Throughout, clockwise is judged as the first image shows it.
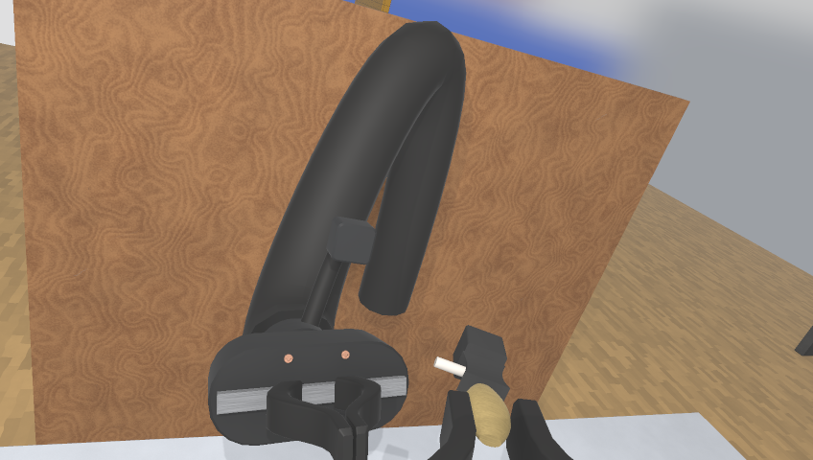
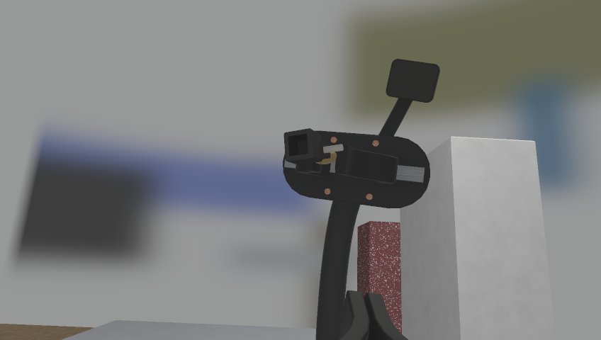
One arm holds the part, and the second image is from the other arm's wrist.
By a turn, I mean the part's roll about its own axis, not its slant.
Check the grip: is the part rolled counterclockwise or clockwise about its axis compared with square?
clockwise

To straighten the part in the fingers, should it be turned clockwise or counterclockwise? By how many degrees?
13 deg counterclockwise
